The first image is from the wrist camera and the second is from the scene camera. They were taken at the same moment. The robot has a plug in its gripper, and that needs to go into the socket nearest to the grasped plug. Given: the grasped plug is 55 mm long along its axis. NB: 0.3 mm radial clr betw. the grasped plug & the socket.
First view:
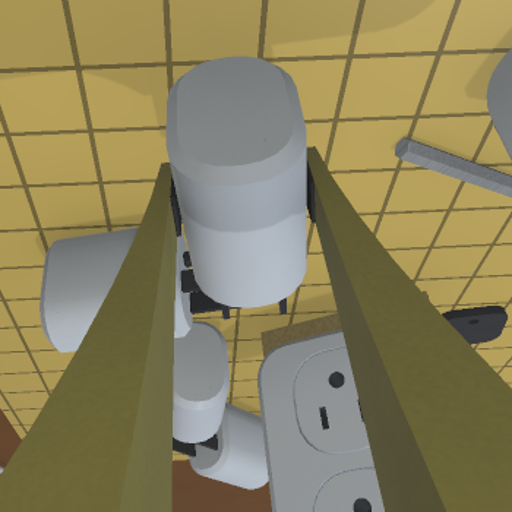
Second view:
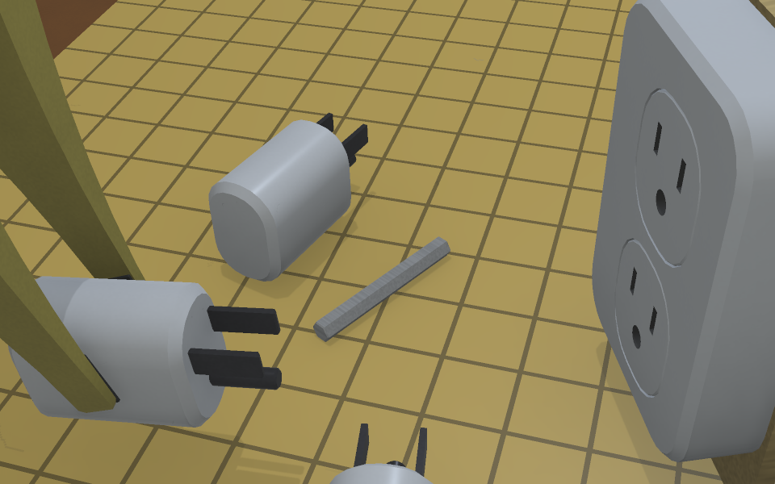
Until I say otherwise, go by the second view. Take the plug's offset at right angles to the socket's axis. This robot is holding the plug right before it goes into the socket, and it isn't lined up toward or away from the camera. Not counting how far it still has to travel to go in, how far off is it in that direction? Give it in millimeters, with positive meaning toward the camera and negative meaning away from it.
-1.1 mm

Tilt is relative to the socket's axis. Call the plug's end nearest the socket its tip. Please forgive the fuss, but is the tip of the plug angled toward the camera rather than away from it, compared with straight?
Yes

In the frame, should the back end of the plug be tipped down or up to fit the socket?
down
